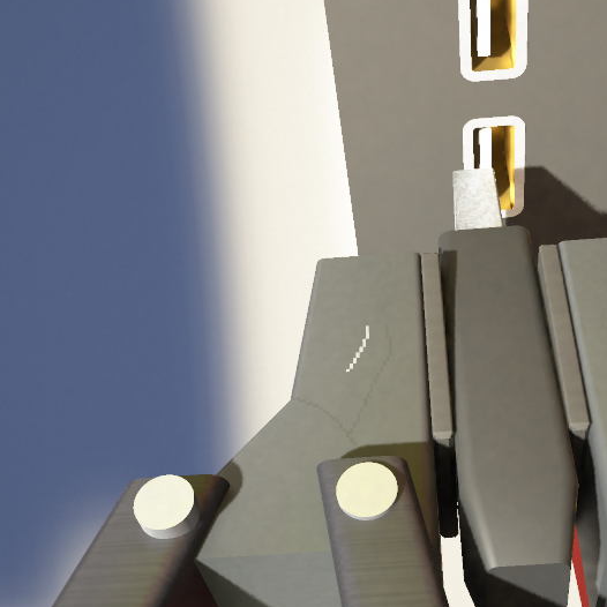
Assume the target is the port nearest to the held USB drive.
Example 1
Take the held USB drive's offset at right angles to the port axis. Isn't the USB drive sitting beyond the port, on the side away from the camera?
No
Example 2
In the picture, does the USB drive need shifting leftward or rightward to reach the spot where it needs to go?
It needs shifting rightward.
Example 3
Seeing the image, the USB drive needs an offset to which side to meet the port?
The right
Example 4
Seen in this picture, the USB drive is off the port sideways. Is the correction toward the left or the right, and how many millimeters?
Toward the right, 2.9 mm
